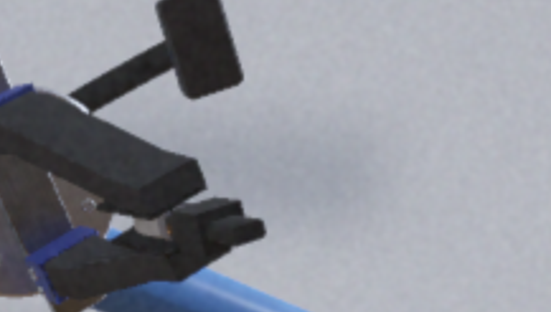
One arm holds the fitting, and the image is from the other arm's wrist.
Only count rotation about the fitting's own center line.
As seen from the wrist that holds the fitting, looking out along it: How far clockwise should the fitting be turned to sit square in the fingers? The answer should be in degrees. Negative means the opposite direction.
10
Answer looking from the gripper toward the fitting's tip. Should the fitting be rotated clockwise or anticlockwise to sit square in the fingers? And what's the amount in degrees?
10° clockwise
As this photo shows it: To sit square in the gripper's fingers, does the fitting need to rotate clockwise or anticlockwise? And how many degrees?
10° anticlockwise
